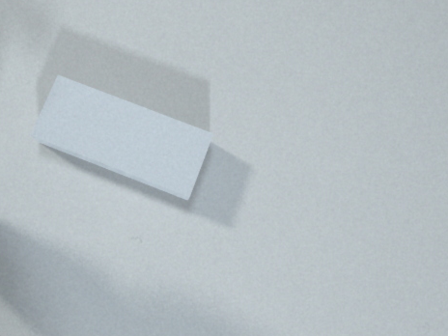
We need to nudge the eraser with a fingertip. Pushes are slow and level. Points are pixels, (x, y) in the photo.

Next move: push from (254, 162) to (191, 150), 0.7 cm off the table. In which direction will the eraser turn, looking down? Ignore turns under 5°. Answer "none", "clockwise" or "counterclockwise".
none
